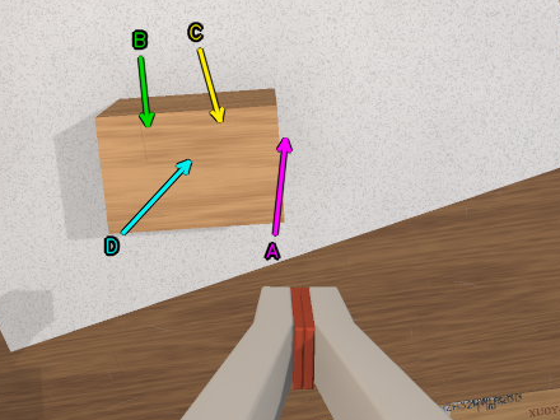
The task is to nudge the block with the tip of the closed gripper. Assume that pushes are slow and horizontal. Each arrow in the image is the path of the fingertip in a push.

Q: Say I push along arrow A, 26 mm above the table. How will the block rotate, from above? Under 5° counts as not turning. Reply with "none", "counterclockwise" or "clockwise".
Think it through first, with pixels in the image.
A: The push goes from (275, 233) to (285, 140).
In the image, it goes mostly up.
The center of mass is at (196, 156).
The push's line passes right of the center of mass.
Pushing up, right of the center of mass, turns it counterclockwise.
Answer: counterclockwise
